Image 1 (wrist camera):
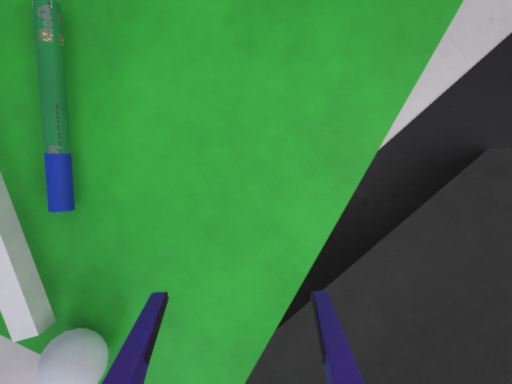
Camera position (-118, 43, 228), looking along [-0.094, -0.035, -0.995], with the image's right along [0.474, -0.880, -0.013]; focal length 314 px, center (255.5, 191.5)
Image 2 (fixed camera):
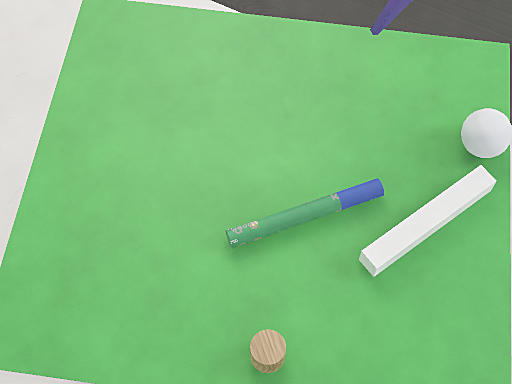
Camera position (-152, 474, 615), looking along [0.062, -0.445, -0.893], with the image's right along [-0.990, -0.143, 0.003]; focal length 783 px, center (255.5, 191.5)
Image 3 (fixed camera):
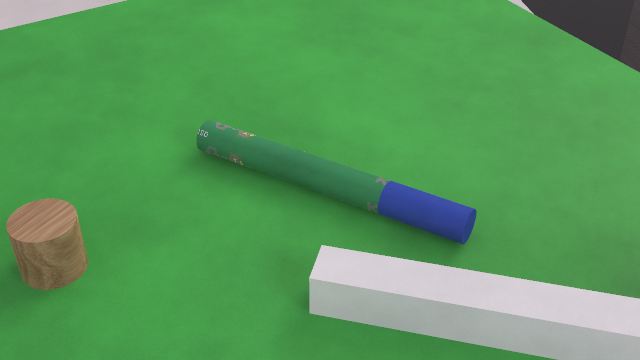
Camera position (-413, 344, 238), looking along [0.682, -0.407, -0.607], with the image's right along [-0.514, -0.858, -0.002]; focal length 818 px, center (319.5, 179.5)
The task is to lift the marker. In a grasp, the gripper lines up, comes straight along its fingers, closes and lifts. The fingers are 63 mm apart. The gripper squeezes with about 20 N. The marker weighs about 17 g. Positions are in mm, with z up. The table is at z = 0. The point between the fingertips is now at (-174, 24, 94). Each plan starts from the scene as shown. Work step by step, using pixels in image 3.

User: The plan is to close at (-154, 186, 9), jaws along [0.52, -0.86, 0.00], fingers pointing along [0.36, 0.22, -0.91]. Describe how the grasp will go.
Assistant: Open fingertips: (291, 214) and (354, 141)
Their height above the table: 9 mm
Way in: clear.
The fingers overlap it by 9 mm from their tips.
Width at the pads: 15 mm
Once gripped, the pads press on it head-on.
Weight: about 17 g
Center of mass: (328, 177)
The pads can hold that.
Answer: It's held firmly, and lifts cleanly.

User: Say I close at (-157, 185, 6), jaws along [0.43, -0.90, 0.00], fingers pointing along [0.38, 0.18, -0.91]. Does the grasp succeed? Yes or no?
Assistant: Open fingertips: (291, 220) and (365, 151)
Their height above the table: 6 mm
Way in: clear.
The fingers overlap it by 12 mm from their tips.
Width at the pads: 15 mm
Once gripped, the pads press on it head-on.
Weight: about 17 g
Center of mass: (328, 177)
The pads can hold that.
Answer: Yes

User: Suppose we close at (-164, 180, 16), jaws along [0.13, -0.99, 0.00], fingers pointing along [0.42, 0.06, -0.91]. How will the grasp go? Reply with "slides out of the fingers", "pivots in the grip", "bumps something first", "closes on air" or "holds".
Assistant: Open fingertips: (290, 198) and (397, 146)
Their height above the table: 16 mm
Way in: clear.
The fingers overlap it by 1 mm from their tips.
They meet a corner or a slope.
That's too steep for friction to hold.
Answer: slides out of the fingers

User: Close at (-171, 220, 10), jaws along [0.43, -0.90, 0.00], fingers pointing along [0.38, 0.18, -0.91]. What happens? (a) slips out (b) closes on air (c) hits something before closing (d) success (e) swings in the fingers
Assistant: Open fingertips: (232, 260) and (317, 182)
Their height above the table: 10 mm
Way in: a finger hits the marker at (332, 168).
Answer: c
